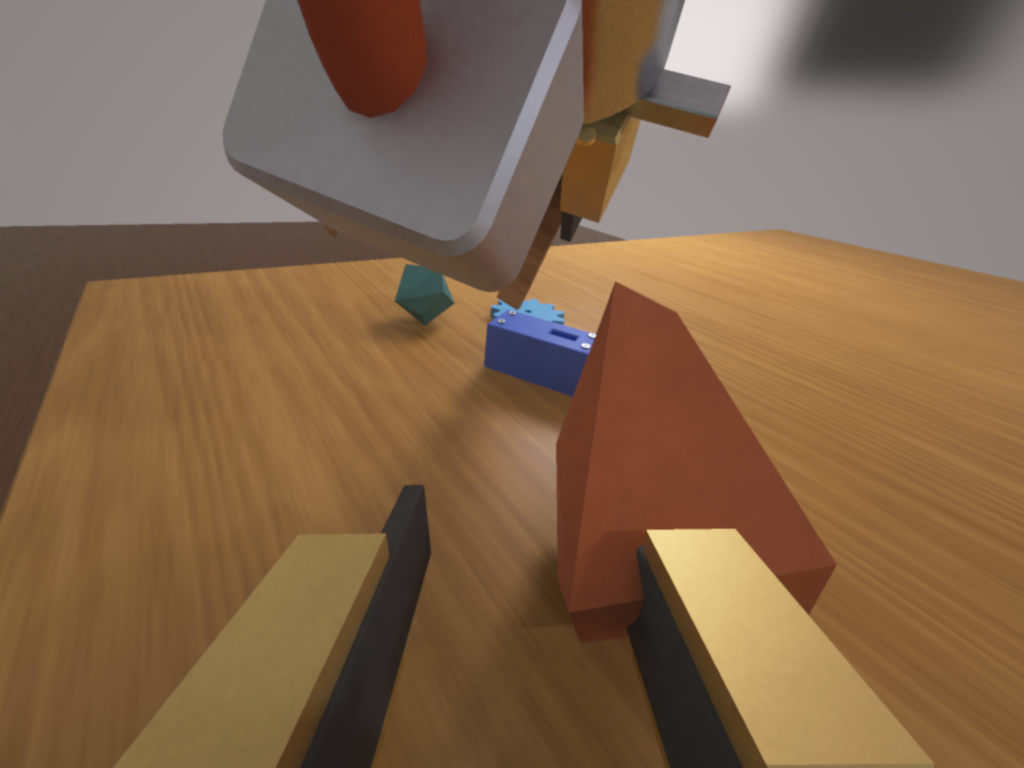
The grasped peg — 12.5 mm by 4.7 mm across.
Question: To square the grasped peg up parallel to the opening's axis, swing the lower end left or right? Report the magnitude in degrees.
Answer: 17 degrees right
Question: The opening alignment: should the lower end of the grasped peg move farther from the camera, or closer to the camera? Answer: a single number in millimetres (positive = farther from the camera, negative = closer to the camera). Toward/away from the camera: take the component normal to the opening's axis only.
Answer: -6
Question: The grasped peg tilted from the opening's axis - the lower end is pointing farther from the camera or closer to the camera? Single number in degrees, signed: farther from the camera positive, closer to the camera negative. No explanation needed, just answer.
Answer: 5
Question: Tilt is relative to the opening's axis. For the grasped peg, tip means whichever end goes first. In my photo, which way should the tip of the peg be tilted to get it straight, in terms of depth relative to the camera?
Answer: Toward the camera
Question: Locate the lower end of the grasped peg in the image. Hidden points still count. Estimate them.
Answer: [508, 302]
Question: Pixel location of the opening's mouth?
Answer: [563, 334]
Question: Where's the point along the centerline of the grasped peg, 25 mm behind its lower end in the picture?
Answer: [528, 257]
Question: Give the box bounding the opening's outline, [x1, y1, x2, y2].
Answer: [548, 328, 578, 340]
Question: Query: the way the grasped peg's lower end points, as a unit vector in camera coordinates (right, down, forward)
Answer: [-0.39, 0.70, 0.61]
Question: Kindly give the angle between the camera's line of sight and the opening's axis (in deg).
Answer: 65
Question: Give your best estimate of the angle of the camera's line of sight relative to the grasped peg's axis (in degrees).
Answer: 64
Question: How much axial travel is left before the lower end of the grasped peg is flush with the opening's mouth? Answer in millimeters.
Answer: 10 mm
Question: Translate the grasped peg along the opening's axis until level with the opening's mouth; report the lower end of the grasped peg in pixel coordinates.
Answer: [506, 321]
